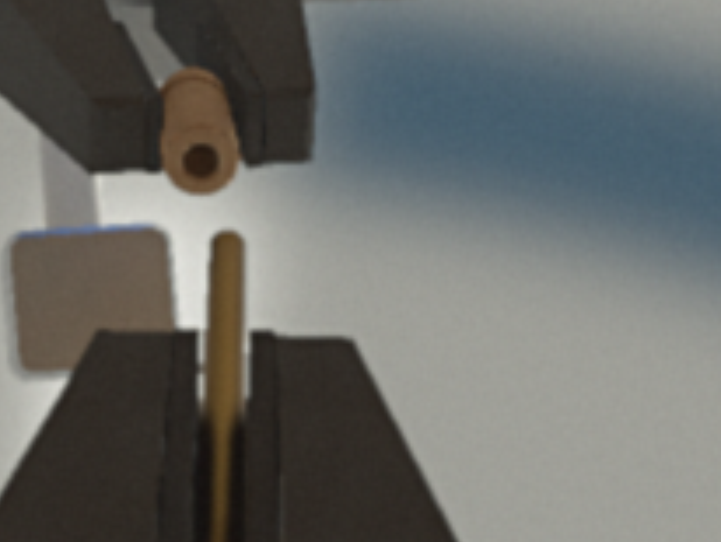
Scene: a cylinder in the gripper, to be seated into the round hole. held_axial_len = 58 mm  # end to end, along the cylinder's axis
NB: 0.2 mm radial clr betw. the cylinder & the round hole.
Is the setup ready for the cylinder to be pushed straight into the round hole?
Not yet. Tilt the cylinder's tail end 6° right and 4° towards the camera, pivoting on its tip. Move the cylinder 1.3 mm left and 2.1 mm towards the camera. Then slide it straight in.
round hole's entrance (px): [201, 162]
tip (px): [227, 245]
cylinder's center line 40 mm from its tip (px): [220, 473]
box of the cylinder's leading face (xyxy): [208, 229, 246, 262]
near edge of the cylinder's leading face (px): [224, 229]
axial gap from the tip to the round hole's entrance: 20.4 mm
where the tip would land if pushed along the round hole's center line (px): [214, 176]
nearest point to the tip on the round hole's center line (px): [212, 230]
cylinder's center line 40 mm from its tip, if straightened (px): [262, 437]
